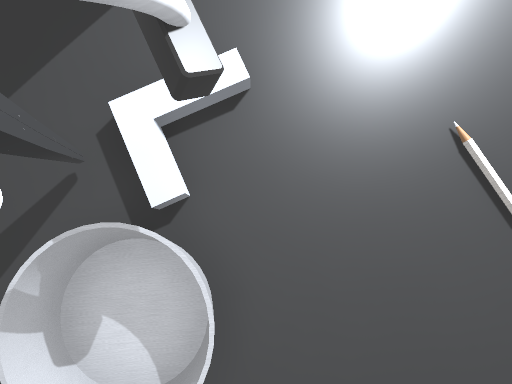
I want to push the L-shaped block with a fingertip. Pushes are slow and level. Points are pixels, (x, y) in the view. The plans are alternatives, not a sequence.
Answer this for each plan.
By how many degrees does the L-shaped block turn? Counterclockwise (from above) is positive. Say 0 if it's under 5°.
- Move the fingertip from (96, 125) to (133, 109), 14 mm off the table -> -8
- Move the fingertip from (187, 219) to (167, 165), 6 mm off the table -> -8
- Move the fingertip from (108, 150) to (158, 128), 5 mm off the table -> 0
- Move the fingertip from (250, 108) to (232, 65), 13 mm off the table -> 16
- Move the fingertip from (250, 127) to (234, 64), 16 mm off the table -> 14
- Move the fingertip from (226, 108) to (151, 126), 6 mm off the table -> 0
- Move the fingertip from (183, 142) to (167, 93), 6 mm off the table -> 0
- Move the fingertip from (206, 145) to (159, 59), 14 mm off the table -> 30
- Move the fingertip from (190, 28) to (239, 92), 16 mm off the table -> -25
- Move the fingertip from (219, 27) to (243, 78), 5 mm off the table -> -15
